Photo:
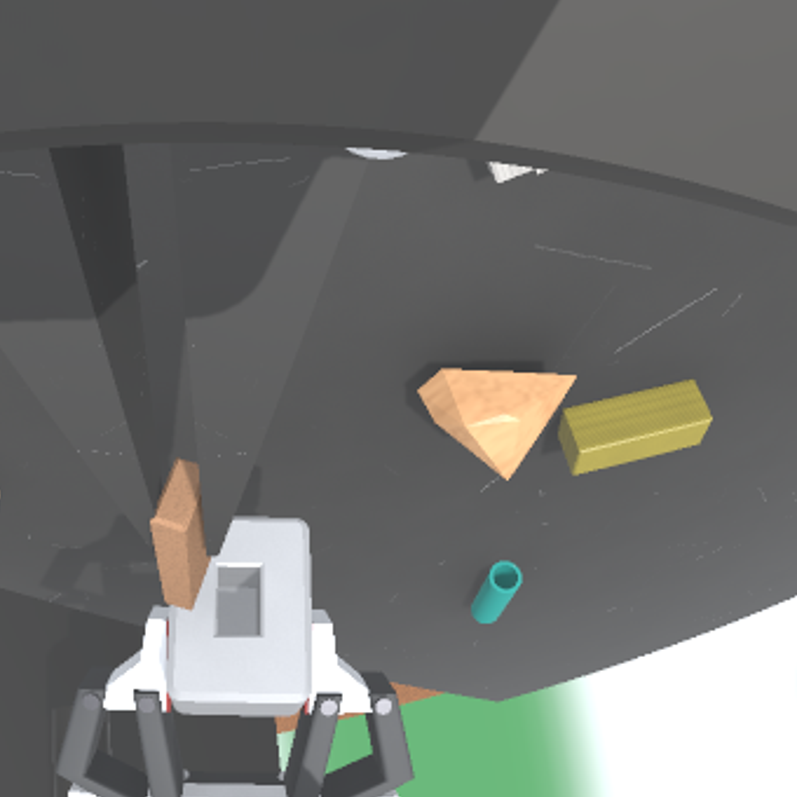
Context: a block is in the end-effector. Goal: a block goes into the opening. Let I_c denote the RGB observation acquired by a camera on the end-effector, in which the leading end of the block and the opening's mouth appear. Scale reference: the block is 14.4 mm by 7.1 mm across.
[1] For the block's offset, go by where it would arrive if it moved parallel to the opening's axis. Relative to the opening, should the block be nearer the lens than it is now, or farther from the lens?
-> Nearer
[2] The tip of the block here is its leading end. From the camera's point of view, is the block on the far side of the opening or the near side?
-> The far side
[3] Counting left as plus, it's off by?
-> 13 mm
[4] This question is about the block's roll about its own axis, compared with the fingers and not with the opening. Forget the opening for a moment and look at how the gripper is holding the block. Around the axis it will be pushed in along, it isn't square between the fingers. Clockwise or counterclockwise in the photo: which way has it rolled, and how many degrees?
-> clockwise, 17 degrees
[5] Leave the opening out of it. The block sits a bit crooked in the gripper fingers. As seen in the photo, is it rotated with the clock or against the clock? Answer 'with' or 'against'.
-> with
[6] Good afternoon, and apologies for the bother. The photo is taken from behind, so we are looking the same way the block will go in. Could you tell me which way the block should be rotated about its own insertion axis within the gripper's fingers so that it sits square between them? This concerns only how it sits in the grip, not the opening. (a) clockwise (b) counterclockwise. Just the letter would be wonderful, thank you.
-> b
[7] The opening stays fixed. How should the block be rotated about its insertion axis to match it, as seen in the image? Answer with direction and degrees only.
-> counterclockwise 17 degrees
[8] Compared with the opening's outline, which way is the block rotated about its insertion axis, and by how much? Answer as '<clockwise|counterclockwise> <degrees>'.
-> clockwise 17
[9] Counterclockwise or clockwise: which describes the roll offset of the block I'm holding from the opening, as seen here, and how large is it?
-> Clockwise, 17°.
